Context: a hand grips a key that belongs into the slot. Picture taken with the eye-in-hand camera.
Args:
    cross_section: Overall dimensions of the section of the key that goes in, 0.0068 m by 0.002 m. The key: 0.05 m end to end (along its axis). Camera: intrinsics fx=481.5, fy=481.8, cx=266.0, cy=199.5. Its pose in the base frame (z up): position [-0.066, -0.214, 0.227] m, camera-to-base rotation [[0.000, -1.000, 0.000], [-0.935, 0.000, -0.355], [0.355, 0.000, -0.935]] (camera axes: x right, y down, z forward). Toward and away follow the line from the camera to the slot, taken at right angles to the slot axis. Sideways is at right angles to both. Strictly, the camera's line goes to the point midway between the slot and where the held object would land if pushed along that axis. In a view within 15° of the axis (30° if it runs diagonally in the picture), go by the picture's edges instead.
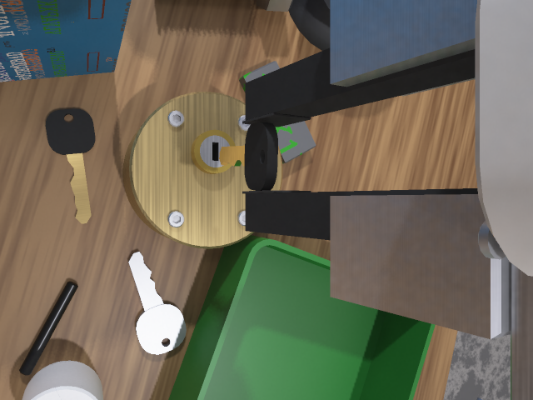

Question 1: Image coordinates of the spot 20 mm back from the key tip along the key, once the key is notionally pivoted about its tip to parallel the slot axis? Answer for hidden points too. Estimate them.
[238, 151]

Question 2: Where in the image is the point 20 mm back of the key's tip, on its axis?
[238, 156]

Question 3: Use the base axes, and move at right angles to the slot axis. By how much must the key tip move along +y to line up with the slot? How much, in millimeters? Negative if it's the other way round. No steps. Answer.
-2.2

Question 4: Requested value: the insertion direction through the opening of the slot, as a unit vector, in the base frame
[0.00, 0.00, -1.00]

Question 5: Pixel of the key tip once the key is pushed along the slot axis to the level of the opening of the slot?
[210, 160]

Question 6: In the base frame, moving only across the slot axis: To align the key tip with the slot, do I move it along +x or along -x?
+x

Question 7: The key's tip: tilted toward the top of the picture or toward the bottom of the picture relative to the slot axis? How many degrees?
up, 5°

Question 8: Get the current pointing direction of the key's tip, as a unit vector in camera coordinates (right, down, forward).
[-0.36, -0.09, 0.93]

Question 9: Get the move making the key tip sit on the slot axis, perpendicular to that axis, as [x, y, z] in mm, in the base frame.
[3.5, -2.2, 0.0]

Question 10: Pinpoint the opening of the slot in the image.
[215, 151]

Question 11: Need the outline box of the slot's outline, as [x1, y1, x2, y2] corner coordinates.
[212, 142, 218, 160]

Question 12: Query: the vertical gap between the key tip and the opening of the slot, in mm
17.3 mm

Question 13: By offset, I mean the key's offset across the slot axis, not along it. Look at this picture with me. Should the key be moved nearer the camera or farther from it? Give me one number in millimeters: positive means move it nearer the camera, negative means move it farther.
-3.2 mm

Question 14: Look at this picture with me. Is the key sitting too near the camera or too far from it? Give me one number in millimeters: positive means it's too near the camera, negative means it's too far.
+3.2 mm
